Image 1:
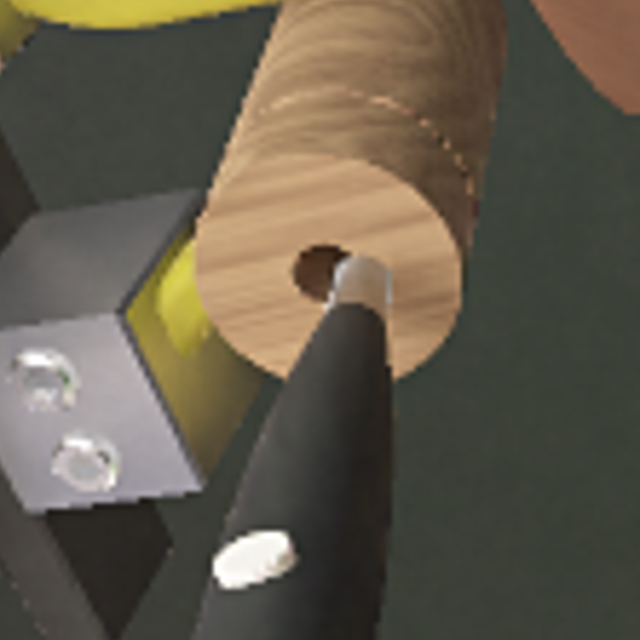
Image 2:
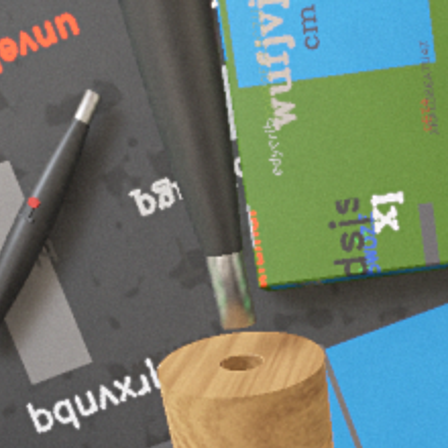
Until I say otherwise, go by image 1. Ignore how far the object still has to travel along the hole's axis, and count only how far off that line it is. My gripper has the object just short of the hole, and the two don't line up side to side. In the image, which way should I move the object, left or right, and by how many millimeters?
Left, 2.3 mm
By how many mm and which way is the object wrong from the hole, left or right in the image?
2.3 mm right
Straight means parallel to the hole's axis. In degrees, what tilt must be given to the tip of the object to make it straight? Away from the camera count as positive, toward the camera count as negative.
-7°
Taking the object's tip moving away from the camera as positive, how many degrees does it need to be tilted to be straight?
-7°
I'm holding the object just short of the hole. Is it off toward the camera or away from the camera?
It's off toward the camera.
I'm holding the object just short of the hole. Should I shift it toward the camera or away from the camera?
I should shift it away from the camera.
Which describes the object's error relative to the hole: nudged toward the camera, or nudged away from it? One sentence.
It's nudged toward the camera.
